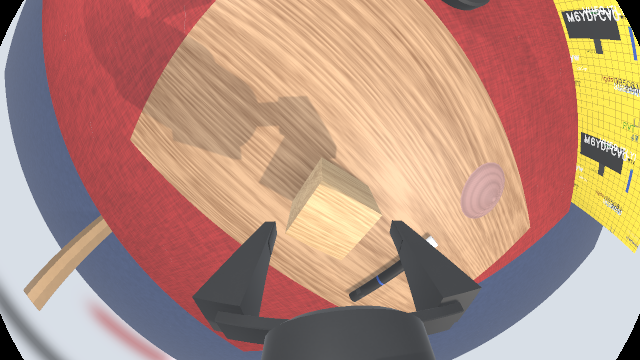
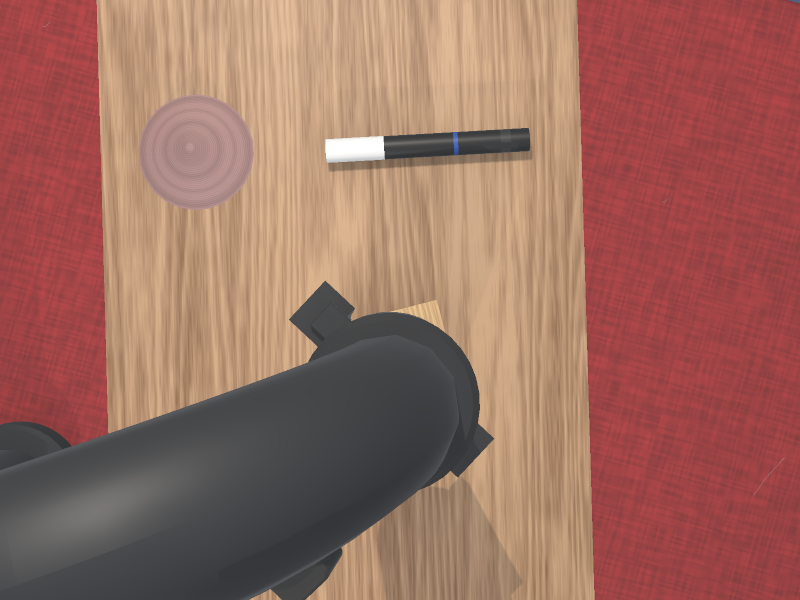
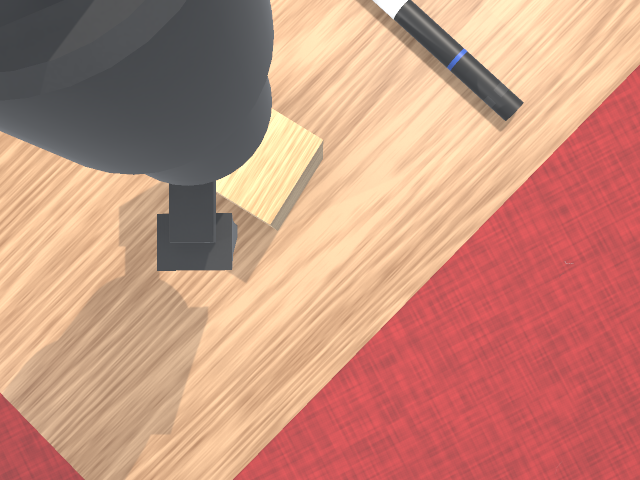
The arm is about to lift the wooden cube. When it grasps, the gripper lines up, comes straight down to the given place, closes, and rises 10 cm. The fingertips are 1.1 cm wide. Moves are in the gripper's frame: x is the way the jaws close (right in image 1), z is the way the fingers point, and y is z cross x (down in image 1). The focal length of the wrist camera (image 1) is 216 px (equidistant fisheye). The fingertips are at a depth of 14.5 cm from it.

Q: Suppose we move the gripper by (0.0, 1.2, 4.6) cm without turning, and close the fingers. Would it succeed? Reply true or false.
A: true

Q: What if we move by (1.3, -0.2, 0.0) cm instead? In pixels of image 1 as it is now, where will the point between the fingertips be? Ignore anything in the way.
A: (353, 225)

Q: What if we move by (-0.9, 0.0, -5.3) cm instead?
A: (322, 289)

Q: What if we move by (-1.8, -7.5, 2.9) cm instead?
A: (308, 109)
